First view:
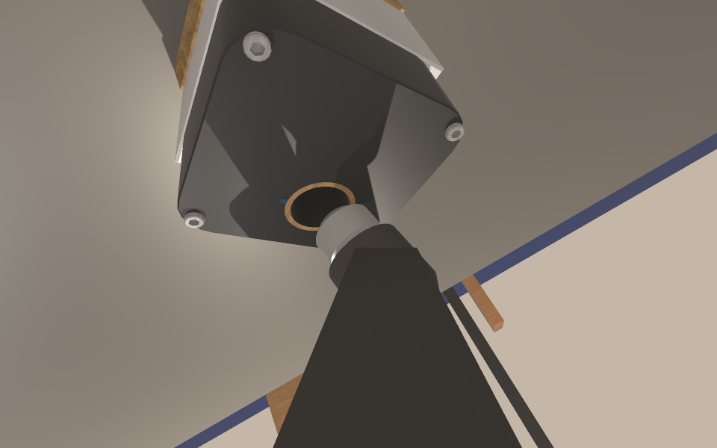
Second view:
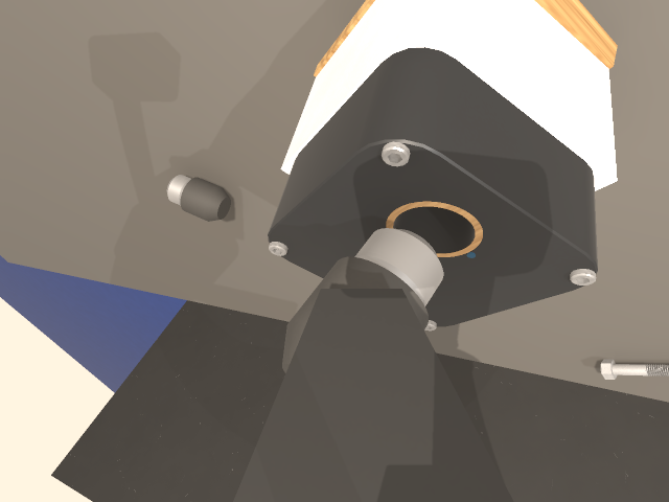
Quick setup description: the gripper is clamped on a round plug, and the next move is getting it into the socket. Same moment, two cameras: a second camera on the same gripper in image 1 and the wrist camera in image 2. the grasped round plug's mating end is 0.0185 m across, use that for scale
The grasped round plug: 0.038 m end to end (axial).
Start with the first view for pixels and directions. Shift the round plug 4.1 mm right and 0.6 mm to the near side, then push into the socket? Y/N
No. That move goes the wrong way. Tilt the round plug's tail end 21° left and 3° to the near side, pivoting on its tip. Shift the round plug 4.1 mm left and 0.6 mm to the near side. Then push it straight in.
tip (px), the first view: (337, 221)
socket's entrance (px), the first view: (320, 208)
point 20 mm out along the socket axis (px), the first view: (332, 261)
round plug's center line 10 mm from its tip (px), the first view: (356, 244)
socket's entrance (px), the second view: (433, 231)
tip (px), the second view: (411, 250)
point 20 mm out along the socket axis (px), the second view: (420, 308)
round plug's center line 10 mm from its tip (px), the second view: (389, 282)
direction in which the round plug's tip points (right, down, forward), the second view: [0.57, -0.70, 0.43]
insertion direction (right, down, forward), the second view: [0.24, -0.84, 0.49]
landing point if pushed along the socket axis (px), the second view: (415, 227)
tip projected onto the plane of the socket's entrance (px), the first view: (333, 206)
